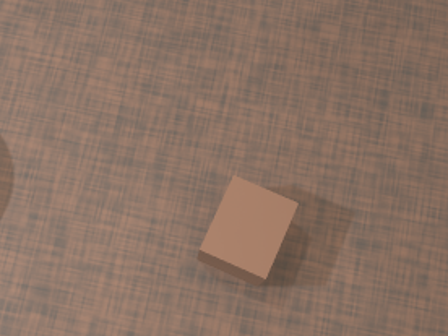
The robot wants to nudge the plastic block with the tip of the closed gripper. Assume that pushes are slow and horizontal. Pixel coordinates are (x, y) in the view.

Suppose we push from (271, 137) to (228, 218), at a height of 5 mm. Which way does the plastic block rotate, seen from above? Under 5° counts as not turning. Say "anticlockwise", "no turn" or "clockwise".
anticlockwise

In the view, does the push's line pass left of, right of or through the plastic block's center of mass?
Left of it

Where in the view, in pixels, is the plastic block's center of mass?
(245, 232)

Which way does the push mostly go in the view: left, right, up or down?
down
